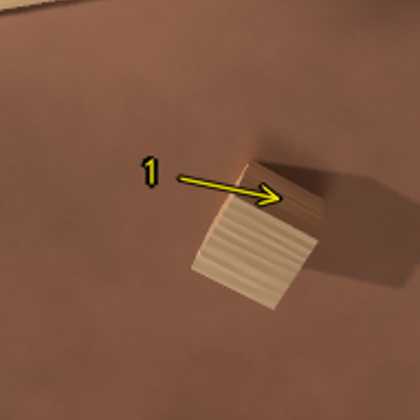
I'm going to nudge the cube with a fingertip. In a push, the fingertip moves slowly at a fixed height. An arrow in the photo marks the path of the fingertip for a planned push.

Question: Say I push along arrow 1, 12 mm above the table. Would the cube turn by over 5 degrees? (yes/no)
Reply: yes
